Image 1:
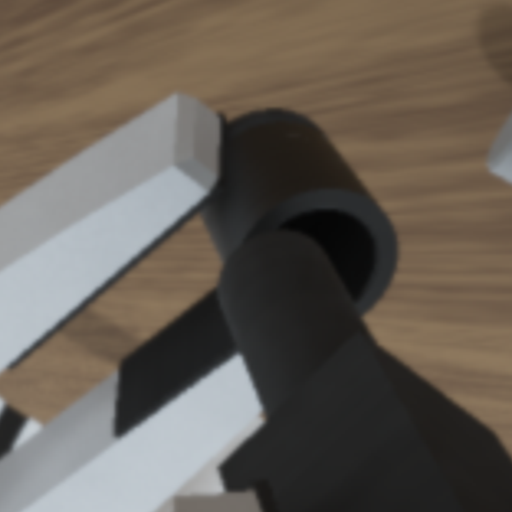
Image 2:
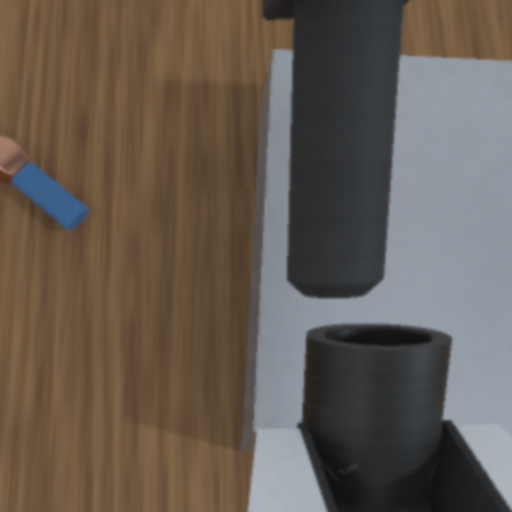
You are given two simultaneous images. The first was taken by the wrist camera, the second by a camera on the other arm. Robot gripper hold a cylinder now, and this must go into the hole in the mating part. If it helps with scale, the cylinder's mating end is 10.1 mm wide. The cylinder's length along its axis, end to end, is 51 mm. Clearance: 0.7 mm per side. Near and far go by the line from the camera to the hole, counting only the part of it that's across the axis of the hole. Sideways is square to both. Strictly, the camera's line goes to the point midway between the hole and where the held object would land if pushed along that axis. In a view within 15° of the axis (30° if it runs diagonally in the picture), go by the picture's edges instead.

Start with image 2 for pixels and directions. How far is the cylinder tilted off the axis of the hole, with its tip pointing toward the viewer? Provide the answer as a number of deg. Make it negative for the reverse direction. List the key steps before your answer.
Tip at (333, 294)
20 mm back along its center line: (343, 93)
If it were straight, that would be at (346, 93)
The difference has a component of 0.4 px toward the viewer
At about 1.47 px/mm, that's 0.4 / 1.47 = 0.3 mm
Its back end leans asin(0.3 / 20) = 1° that way, so its tip points away from the viewer
Answer: -1
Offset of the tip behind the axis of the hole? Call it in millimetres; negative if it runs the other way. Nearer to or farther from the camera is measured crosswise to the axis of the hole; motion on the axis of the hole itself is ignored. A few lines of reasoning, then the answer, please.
Image 2: tip at (333, 294), hole at (376, 335)
Image 1: tip at (269, 273), hole at (316, 266)
Let g be the gap along the axis, d the offset away from image 2's camera, and s the offset to the right in image 2
s ≈ -4.9 mm
In image 2 it looks 4.3 mm out along the axis: 0.98 g + 0.19 d + 0.01 s = 4.3
In image 1 it looks -3.9 mm across the axis (right is positive): 1.0 d + 0.01 s = -3.9
Solving: g = 5.2 mm, d = -3.9 mm
Answer: -3.9
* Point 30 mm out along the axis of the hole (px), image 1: (420, 440)
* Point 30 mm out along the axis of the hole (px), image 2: (401, 41)
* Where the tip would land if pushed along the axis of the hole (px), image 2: (330, 339)
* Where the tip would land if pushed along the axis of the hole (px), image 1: (256, 249)
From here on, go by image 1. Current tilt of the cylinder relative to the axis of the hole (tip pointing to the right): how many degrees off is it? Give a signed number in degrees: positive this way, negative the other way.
1
